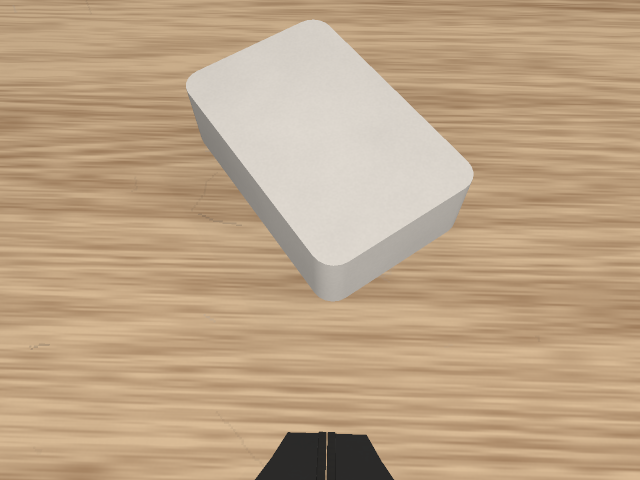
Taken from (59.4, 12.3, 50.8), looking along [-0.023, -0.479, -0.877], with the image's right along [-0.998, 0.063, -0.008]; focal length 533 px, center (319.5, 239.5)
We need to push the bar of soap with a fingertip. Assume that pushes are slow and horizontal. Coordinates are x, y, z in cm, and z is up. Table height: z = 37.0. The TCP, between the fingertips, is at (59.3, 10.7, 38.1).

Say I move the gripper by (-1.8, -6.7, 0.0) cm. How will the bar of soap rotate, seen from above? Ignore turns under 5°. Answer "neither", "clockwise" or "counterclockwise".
counterclockwise

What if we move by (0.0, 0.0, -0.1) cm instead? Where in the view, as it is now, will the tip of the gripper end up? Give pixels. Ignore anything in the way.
(326, 448)

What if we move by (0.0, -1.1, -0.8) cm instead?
(323, 404)

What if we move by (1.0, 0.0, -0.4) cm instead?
(283, 453)
